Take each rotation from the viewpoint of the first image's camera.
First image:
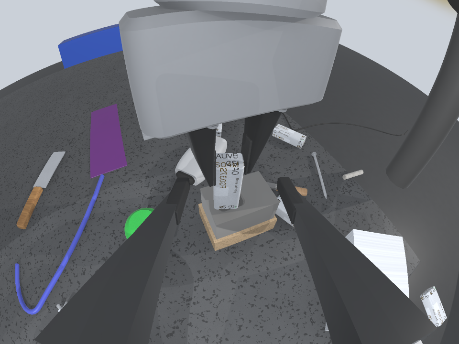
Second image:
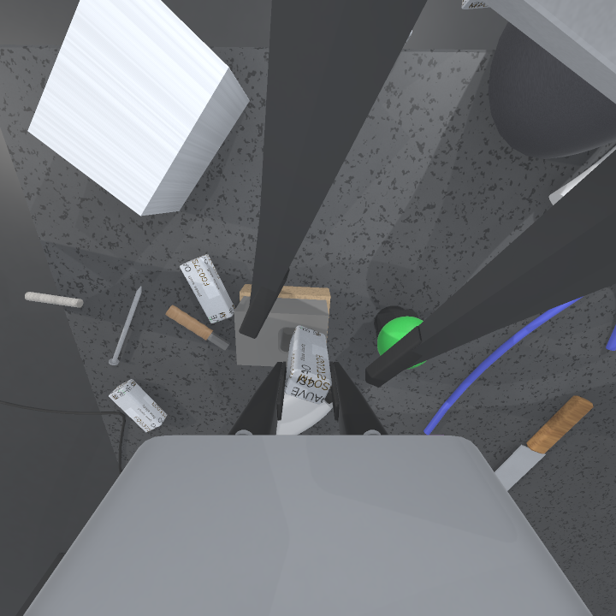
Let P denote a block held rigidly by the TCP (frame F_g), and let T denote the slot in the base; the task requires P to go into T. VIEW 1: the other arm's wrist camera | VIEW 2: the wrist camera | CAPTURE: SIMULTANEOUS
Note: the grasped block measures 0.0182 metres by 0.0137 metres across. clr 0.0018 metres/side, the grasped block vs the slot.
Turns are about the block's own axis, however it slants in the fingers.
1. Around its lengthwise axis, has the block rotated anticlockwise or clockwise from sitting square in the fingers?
Clockwise
